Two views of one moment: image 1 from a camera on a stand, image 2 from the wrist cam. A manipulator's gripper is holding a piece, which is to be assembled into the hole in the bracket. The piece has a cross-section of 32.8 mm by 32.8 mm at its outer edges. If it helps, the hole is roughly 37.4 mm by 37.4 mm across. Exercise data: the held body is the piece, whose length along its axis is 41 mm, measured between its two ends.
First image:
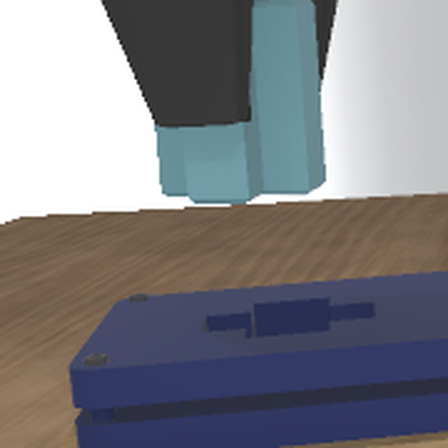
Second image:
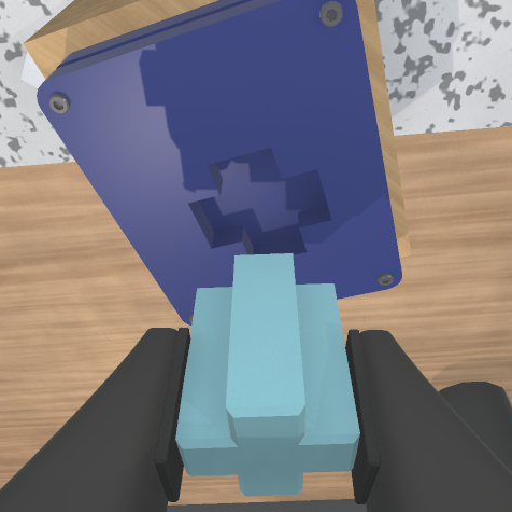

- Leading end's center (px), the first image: (244, 192)
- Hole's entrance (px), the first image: (289, 316)
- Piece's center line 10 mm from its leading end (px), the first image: (241, 146)
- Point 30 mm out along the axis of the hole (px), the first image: (276, 180)
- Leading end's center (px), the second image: (266, 301)
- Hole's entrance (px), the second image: (260, 211)
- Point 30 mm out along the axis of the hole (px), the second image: (258, 287)
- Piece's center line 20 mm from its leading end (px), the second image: (267, 367)
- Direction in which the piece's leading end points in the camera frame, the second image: [-0.02, -0.66, 0.76]
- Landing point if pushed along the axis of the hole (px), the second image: (267, 230)
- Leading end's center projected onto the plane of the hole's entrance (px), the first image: (257, 319)
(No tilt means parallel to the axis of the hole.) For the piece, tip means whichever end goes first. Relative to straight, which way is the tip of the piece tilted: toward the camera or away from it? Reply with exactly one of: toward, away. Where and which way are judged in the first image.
away
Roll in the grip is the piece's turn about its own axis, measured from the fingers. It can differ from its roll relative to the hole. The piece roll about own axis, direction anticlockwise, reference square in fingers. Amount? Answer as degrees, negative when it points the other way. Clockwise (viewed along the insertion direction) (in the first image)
2
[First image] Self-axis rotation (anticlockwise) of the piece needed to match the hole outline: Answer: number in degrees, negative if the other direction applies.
15
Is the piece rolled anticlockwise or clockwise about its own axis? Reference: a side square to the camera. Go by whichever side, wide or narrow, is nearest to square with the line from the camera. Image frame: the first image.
Clockwise
